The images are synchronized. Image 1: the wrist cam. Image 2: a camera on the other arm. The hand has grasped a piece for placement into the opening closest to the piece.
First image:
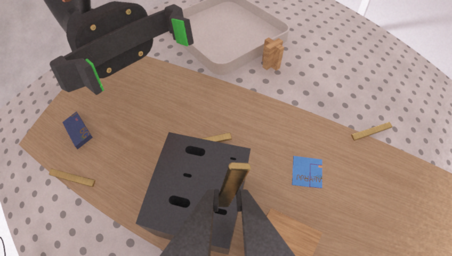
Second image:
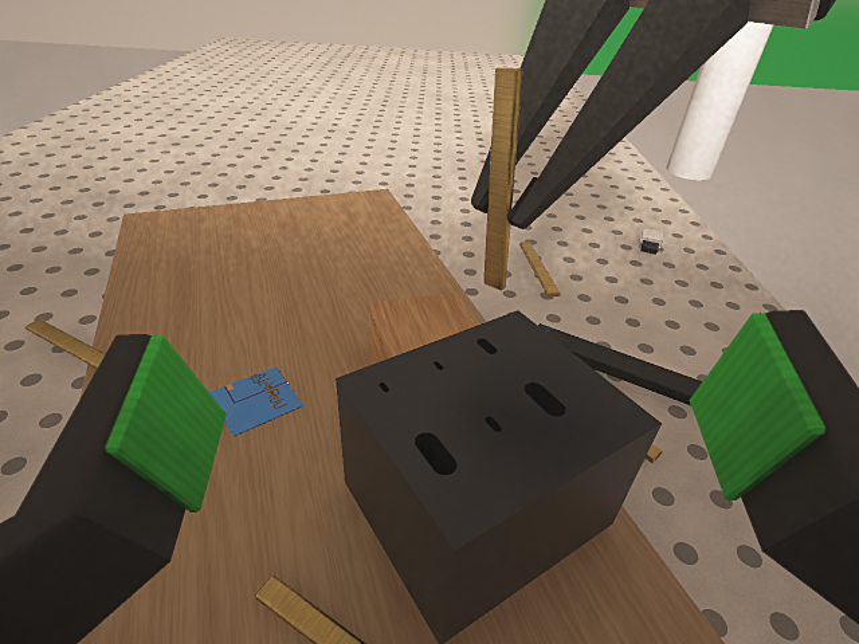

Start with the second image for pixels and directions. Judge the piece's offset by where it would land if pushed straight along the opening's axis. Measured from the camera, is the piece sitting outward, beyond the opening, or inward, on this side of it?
Outward
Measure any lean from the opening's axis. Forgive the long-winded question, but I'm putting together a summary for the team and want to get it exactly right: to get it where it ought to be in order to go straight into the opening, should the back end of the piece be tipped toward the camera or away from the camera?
Toward
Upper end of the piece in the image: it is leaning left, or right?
left
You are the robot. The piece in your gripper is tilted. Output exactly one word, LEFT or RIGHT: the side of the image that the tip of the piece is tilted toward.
RIGHT
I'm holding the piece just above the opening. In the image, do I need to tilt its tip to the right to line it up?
No
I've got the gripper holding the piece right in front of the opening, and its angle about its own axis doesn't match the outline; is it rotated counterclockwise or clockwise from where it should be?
It's rotated 13° counterclockwise from where it should be.
